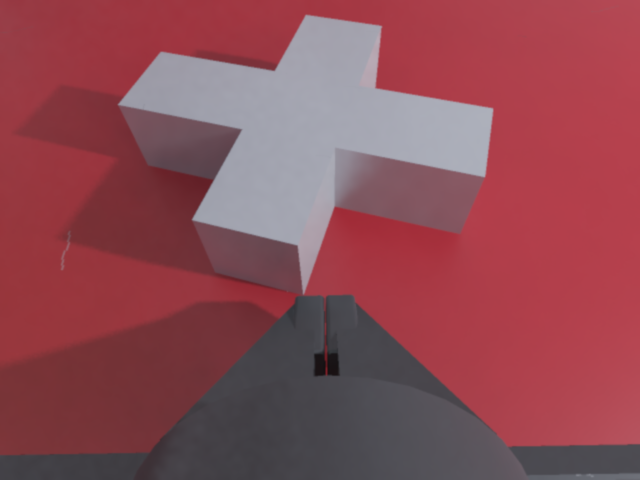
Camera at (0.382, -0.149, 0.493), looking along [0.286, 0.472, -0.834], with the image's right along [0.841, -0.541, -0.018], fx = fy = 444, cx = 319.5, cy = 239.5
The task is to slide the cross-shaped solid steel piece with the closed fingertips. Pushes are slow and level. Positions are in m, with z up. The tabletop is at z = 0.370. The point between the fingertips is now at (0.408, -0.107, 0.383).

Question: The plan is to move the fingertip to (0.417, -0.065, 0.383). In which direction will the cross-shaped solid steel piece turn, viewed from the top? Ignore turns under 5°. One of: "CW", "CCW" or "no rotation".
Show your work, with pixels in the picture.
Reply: The push goes from (325, 313) to (275, 195).
In the picture, it goes mostly up.
The center of mass is at (304, 139).
The push's line passes left of the center of mass.
Pushing up, left of the center of mass, turns it clockwise.
Answer: CW

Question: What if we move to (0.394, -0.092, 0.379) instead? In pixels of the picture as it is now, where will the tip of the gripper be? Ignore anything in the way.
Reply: (251, 304)

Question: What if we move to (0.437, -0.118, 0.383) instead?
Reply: (434, 291)

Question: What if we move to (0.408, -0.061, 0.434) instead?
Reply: (209, 56)
